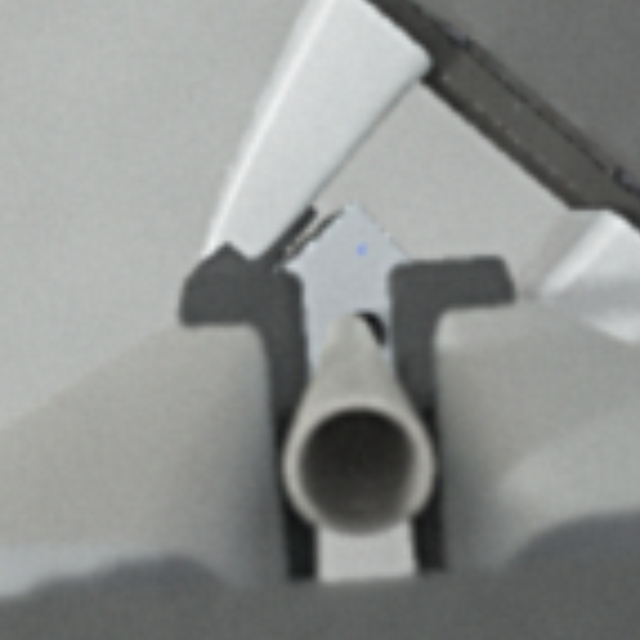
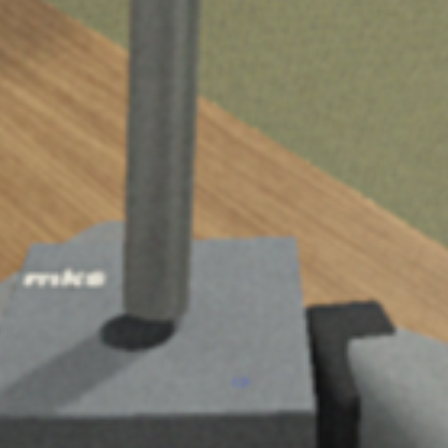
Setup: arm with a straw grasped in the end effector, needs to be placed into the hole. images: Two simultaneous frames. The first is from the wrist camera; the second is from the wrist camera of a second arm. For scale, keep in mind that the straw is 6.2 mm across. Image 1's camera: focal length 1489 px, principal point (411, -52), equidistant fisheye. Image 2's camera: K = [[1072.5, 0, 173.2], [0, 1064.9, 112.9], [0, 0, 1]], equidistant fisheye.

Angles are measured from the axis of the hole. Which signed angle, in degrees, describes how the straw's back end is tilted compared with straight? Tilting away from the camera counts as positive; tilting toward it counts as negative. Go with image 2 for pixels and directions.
+9°
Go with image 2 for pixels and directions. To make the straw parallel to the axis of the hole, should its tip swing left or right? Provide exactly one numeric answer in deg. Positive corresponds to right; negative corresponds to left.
6
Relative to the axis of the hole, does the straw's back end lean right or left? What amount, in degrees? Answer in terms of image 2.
Right, 6 deg
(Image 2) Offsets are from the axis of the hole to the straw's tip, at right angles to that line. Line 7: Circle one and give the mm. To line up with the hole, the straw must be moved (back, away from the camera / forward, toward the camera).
Forward, toward the camera, 2 mm
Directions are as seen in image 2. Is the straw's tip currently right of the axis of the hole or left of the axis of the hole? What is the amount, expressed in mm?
Right, 2 mm
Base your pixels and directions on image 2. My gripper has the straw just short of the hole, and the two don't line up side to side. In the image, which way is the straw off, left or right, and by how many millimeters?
Right, 2 mm
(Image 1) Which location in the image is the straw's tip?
(349, 334)
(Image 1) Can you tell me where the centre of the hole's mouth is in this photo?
(364, 333)
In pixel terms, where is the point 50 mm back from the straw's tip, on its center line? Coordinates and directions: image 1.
(350, 350)
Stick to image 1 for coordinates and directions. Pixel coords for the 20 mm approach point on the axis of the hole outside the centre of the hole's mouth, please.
(391, 330)
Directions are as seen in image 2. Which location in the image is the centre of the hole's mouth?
(136, 330)
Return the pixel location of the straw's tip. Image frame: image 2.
(155, 307)
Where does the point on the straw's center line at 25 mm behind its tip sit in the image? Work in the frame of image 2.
(164, 35)
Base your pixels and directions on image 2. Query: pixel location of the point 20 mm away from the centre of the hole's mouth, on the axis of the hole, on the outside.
(119, 124)
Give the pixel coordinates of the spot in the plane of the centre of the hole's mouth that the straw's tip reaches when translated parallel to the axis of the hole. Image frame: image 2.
(156, 319)
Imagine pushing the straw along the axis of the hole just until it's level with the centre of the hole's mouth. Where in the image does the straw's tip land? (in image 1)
(347, 334)
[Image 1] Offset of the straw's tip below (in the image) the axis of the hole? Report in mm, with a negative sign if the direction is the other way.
0
